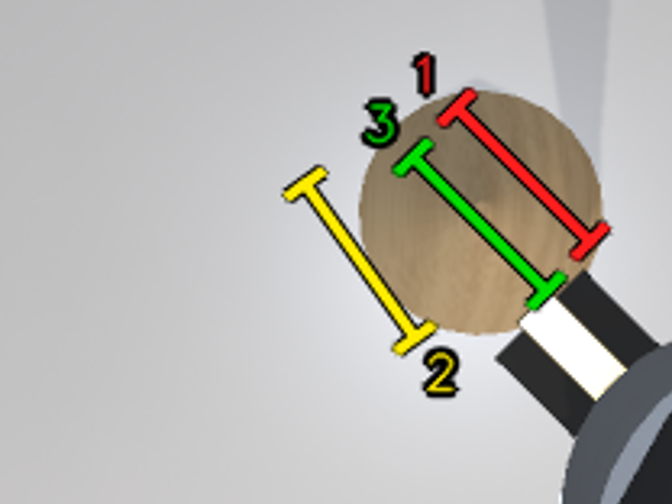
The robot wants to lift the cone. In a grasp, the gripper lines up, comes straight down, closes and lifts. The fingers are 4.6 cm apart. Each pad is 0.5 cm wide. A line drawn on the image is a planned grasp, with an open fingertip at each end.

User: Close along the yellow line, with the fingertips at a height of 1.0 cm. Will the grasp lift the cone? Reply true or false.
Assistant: false
